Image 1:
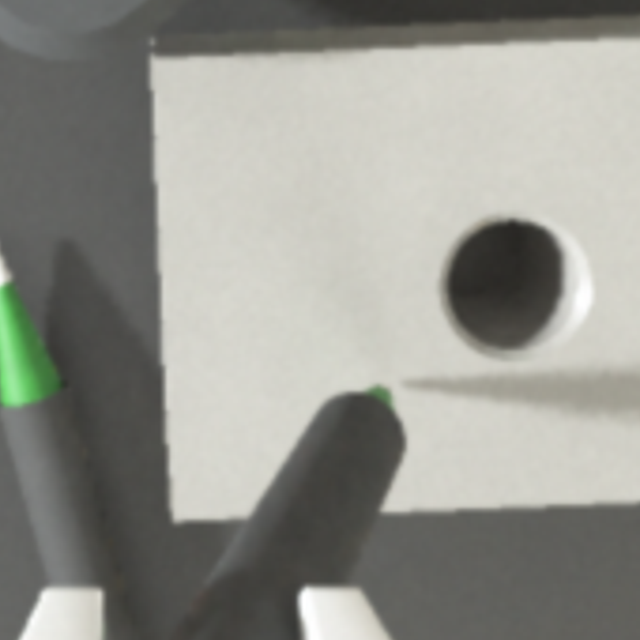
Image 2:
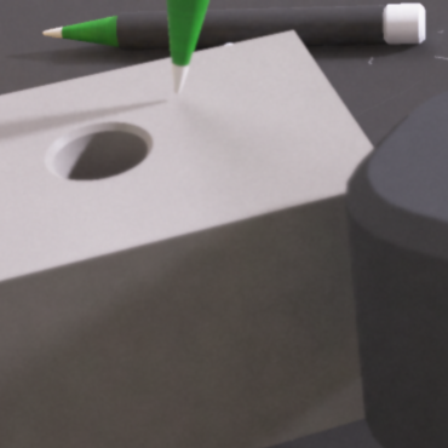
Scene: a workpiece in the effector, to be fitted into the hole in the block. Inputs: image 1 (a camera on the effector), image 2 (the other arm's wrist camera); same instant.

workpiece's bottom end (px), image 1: (386,385)
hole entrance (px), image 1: (514,286)
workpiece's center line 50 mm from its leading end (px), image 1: (304,538)
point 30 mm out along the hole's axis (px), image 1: (582,349)
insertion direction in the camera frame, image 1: [0.00, -0.06, 1.00]
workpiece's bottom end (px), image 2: (177,92)
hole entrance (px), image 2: (99,150)
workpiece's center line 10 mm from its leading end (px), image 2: (183,34)
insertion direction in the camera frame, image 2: [0.08, 0.77, 0.63]
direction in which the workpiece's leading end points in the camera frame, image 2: [-0.18, 0.81, 0.56]
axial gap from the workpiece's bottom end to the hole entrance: 1.2 mm
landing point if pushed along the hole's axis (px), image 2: (178,98)
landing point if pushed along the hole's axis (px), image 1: (384,383)
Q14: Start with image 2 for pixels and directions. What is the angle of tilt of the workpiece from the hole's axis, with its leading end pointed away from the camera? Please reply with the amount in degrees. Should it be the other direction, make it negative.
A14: -1
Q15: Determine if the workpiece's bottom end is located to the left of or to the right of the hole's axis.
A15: right
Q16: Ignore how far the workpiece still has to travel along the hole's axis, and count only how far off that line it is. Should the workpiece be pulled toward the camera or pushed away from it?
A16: pulled
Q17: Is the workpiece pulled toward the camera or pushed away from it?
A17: pushed
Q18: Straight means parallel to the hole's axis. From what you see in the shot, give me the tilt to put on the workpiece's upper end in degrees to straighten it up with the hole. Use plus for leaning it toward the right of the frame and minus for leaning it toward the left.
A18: -15°
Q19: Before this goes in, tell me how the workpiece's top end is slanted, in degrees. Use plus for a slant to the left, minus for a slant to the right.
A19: -15°
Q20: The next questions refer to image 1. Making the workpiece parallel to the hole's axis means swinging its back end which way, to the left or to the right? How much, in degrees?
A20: right, 16 degrees
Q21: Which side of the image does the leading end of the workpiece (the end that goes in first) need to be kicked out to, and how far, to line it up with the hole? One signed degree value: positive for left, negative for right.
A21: 16°
